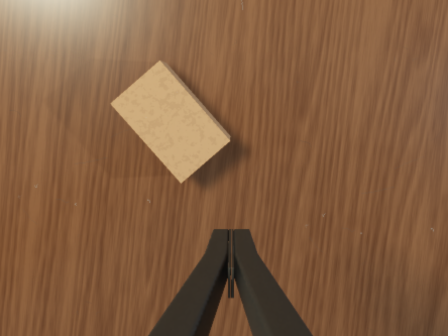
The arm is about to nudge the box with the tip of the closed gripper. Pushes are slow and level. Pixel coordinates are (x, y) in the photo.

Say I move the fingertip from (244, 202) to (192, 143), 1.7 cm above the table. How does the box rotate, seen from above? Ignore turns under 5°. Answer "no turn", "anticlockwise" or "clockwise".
no turn
